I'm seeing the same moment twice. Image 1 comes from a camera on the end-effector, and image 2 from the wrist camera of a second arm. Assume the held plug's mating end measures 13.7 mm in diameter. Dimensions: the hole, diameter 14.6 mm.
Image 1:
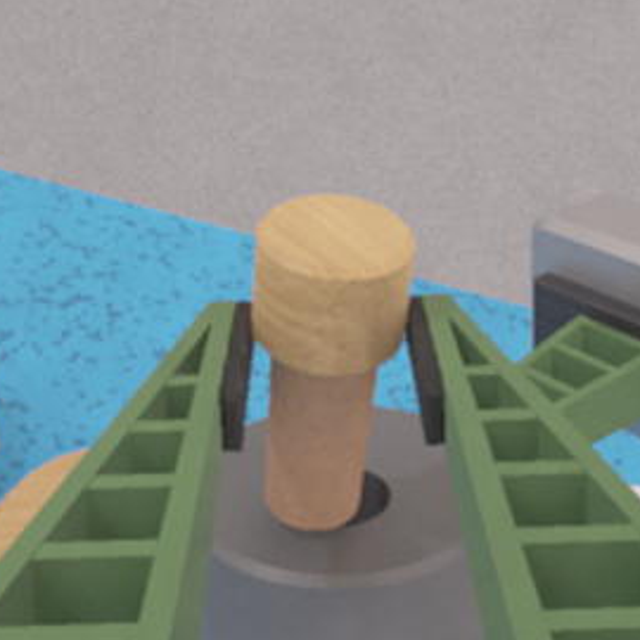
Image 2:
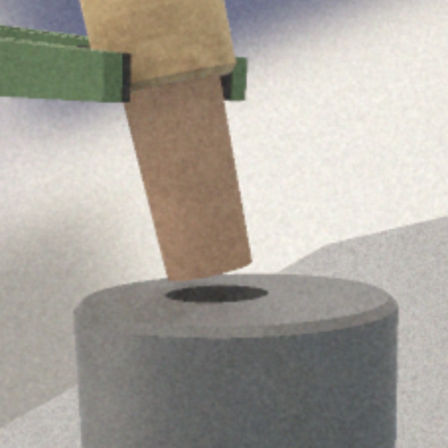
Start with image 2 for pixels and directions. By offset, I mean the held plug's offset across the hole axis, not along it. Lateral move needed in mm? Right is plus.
0.9 mm
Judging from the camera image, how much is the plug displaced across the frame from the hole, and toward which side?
0.9 mm toward the left
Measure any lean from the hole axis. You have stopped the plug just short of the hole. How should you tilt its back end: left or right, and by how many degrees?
Right, 10.5°
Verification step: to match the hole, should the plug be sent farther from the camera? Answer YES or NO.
NO
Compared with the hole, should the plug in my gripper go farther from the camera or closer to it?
It should go closer to the camera.
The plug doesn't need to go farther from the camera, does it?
No, it doesn't.
